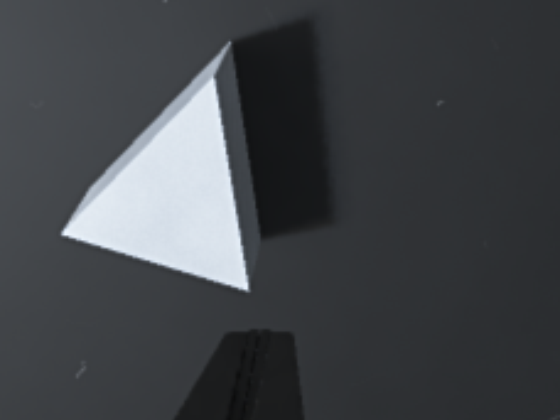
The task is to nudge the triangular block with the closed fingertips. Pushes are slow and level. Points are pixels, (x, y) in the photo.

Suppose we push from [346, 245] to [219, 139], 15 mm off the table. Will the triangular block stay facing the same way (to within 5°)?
No
